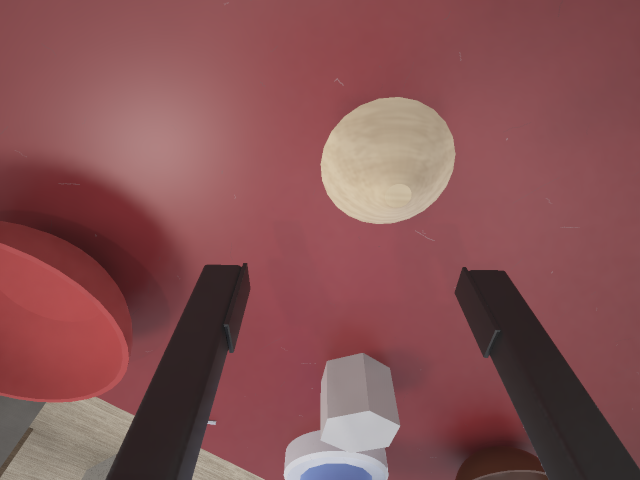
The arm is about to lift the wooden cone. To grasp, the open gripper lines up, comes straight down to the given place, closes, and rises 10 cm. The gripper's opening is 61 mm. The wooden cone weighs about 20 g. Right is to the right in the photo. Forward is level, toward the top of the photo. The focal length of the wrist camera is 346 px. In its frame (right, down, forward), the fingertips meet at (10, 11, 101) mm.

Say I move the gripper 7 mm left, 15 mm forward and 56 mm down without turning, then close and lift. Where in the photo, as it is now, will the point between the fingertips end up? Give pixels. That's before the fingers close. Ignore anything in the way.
(327, 157)

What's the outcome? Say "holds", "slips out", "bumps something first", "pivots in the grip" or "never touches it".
bumps something first
